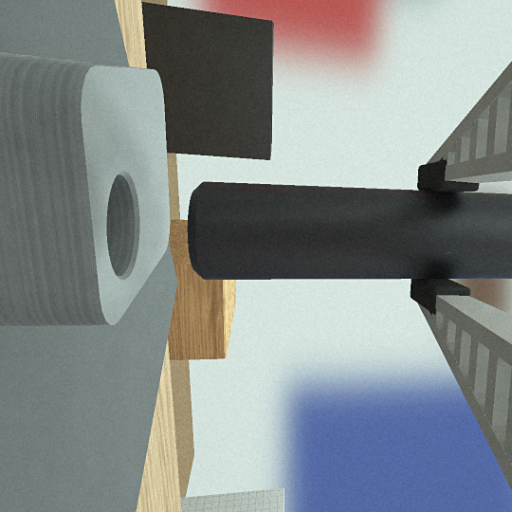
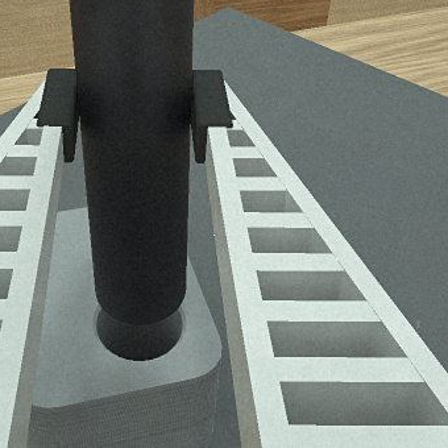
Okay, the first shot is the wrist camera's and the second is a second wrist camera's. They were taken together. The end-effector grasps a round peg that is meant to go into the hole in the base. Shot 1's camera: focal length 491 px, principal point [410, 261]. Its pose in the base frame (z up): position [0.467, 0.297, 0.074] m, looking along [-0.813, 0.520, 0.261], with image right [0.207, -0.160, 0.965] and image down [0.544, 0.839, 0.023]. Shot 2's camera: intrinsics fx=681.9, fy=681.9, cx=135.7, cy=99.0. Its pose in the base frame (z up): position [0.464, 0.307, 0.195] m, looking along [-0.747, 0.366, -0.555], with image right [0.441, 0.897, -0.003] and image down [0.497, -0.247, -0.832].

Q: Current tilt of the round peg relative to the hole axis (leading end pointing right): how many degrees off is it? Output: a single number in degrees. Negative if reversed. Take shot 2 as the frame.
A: 1
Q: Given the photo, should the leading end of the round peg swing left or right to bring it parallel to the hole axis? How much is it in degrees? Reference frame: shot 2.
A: left, 1°
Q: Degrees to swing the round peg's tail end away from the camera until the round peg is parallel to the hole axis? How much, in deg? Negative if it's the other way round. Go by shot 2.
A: 1
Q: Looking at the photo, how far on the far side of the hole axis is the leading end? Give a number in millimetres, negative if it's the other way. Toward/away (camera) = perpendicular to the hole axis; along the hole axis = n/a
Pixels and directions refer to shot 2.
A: -3
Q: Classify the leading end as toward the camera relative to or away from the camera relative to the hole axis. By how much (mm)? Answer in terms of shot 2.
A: toward, 3 mm
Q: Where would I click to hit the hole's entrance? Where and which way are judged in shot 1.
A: [125, 225]
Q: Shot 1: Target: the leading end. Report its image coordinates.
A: [195, 230]
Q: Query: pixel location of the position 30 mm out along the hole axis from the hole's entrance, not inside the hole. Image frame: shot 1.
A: [257, 230]
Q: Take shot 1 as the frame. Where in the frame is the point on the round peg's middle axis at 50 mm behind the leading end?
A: [399, 234]
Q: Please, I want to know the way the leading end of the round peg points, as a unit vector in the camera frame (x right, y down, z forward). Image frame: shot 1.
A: [-0.97, 0.00, -0.23]
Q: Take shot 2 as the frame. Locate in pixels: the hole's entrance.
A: [139, 321]
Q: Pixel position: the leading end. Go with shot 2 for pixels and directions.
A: [140, 291]
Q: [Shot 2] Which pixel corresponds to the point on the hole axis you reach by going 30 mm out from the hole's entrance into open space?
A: [139, 243]
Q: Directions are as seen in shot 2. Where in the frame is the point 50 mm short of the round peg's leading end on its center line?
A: [136, 140]
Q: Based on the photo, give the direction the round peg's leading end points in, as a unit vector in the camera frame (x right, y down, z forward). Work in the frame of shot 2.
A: [0.02, 0.82, 0.58]
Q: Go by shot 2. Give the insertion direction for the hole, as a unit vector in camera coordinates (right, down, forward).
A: [0.00, 0.83, 0.55]
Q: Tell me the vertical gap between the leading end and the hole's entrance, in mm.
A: 16 mm
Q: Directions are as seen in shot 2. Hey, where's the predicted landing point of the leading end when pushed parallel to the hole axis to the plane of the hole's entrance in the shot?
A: [140, 331]
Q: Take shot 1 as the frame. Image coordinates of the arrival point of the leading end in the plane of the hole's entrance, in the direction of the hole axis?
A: [120, 227]
